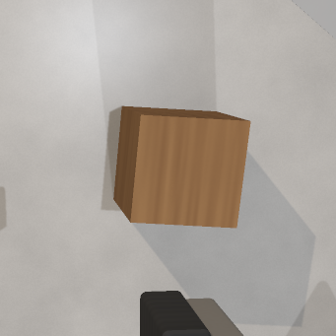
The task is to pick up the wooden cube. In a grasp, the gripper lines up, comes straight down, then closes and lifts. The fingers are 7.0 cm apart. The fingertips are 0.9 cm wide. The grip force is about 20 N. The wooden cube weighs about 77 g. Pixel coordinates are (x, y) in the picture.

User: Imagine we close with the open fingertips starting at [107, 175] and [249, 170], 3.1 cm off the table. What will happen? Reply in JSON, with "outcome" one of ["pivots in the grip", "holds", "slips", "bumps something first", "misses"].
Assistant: {"outcome": "holds"}
